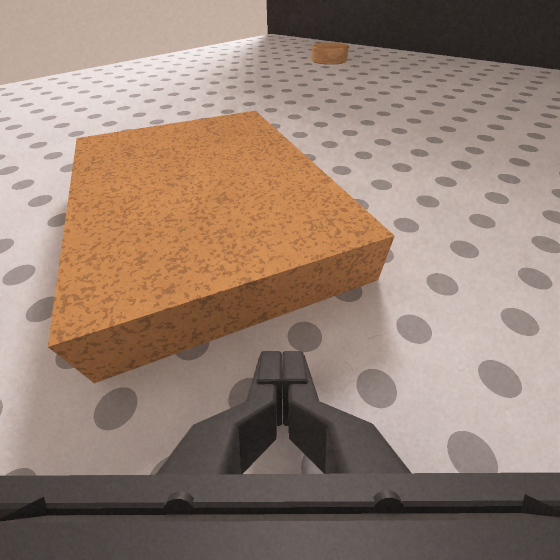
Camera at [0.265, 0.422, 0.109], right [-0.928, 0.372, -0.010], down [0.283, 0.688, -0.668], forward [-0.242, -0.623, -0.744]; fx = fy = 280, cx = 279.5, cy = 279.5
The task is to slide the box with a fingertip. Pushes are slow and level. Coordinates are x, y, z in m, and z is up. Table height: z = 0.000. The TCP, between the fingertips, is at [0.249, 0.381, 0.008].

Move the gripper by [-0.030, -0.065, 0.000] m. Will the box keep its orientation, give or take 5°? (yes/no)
no
